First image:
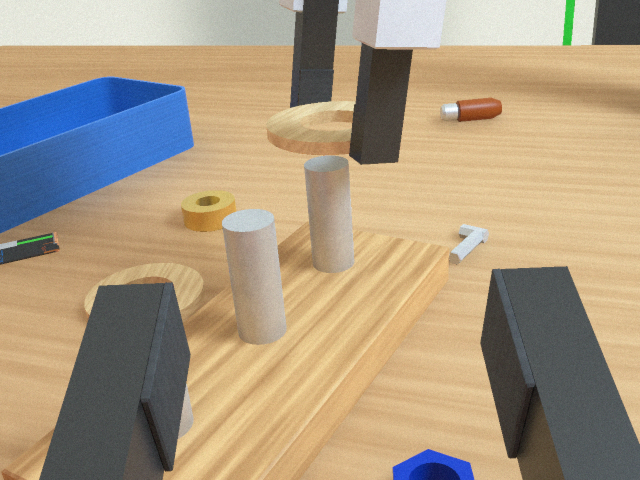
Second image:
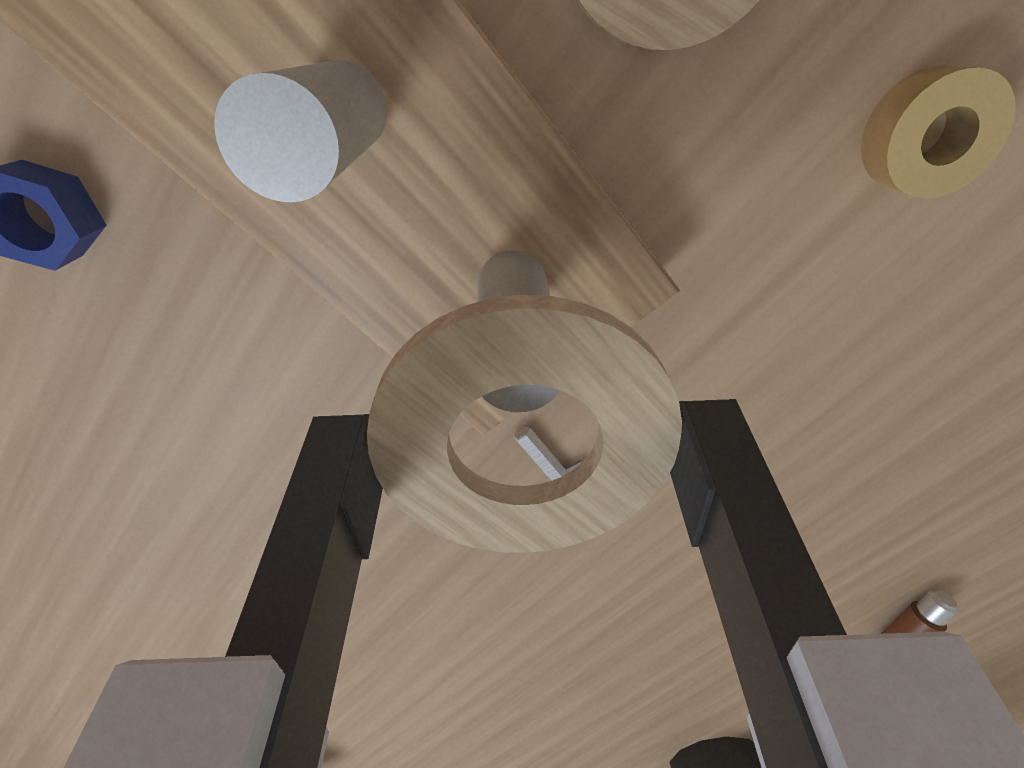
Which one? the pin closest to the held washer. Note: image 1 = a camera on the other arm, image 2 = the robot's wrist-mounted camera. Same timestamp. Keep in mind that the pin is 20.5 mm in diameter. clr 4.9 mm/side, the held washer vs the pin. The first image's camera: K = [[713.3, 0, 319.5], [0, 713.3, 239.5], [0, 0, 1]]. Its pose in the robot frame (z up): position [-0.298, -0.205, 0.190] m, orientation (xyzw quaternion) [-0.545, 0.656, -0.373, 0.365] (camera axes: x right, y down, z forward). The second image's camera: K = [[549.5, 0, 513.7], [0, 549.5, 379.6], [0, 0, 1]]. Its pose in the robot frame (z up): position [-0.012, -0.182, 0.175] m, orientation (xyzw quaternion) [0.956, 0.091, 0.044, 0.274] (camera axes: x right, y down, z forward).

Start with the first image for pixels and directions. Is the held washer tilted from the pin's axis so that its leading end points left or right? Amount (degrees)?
left, 1.2 degrees

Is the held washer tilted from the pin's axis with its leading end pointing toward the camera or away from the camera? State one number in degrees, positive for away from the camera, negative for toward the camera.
-0.5

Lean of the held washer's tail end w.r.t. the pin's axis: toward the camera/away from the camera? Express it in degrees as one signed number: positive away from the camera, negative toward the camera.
0.5

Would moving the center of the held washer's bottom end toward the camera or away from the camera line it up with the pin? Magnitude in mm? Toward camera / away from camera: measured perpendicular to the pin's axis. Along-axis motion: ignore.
toward, 1.9 mm
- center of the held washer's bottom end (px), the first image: (334, 132)
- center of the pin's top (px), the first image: (326, 163)
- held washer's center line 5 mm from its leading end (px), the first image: (333, 121)
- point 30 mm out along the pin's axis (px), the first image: (321, 99)
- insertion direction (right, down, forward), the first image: [0.07, 0.89, 0.46]
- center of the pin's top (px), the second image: (519, 374)
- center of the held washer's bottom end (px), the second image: (524, 431)
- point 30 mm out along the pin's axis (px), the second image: (527, 465)
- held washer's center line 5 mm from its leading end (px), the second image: (525, 447)
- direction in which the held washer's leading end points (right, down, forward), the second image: [-0.04, -0.55, 0.83]
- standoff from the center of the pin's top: 13.9 mm
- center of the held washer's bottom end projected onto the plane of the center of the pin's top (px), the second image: (520, 393)
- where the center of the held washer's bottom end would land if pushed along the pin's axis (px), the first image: (336, 161)

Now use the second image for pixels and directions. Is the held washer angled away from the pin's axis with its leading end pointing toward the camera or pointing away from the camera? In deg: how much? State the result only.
toward, 1.3 degrees
